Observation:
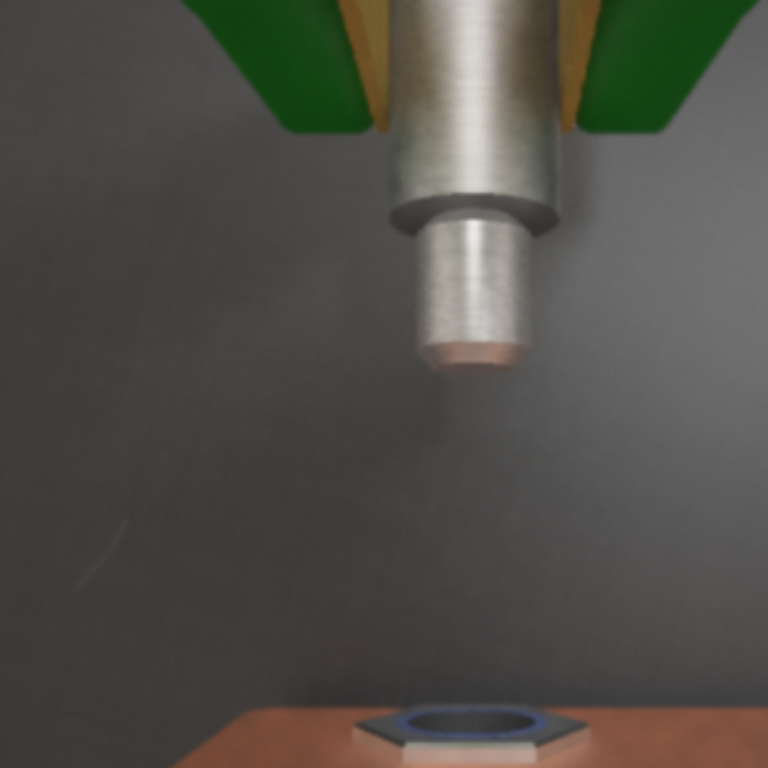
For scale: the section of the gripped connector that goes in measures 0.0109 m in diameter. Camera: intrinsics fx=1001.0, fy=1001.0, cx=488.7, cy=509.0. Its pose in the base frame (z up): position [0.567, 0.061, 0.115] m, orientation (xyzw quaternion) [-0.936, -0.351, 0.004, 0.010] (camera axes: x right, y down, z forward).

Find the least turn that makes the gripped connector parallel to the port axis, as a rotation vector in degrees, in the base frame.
[0, 0, 0]
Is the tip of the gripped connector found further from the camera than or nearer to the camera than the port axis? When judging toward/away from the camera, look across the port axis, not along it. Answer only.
Further
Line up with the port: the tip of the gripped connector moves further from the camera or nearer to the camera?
Nearer
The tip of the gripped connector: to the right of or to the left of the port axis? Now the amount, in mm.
0.2 mm right
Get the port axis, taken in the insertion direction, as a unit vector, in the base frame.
[0.66, -0.75, 0.00]
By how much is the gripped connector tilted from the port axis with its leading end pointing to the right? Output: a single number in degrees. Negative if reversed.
0
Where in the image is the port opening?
x=471, y=721
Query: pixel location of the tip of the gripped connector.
x=474, y=369
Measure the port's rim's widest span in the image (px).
129
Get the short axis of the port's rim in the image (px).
25
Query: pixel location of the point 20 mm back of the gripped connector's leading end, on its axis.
x=474, y=158
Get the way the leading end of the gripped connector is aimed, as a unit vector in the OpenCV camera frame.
[0.00, 1.00, -0.02]
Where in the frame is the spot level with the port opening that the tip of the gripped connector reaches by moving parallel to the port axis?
x=474, y=715
